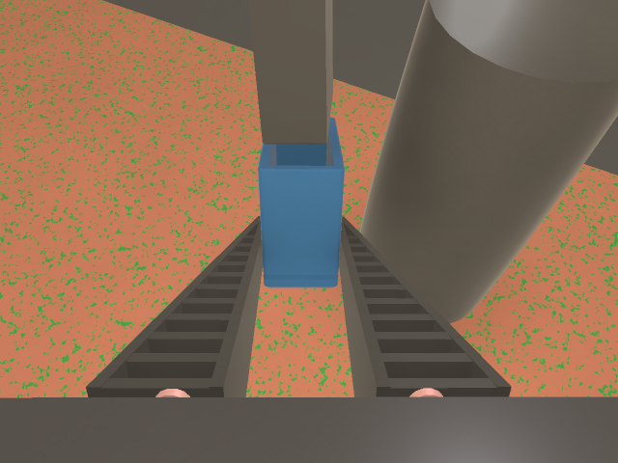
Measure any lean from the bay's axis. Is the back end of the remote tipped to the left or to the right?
left
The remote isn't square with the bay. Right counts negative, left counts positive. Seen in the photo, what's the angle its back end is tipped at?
3°
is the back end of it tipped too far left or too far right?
left
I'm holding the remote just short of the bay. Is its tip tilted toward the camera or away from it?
Away from the camera.
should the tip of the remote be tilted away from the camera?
no
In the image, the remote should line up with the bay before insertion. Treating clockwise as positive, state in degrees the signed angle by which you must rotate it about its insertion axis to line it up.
-6°
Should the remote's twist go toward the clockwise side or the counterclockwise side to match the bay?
counterclockwise
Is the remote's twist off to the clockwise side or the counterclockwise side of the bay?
clockwise
